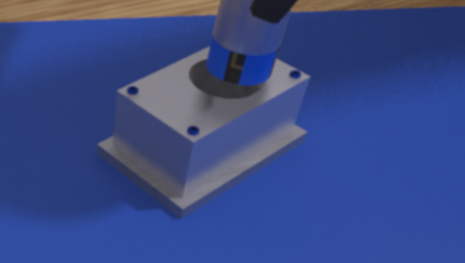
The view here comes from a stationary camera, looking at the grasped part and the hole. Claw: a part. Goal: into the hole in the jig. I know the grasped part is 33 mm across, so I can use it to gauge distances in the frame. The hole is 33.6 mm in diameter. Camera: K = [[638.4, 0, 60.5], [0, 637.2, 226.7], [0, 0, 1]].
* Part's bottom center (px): [238, 68]
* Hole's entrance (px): [225, 77]
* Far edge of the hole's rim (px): [229, 60]
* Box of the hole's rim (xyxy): [192, 59, 259, 96]
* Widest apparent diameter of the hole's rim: 67 px
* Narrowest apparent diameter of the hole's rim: 36 px
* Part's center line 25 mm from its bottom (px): [250, 22]
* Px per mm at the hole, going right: 2.0
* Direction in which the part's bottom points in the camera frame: [-0.04, 0.71, 0.70]
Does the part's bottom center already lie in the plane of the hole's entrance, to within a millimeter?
No
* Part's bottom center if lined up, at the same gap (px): [227, 70]
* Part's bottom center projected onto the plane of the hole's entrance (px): [236, 75]
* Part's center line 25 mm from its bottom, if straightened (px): [249, 23]
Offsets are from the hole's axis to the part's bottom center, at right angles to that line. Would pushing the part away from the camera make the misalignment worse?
Yes
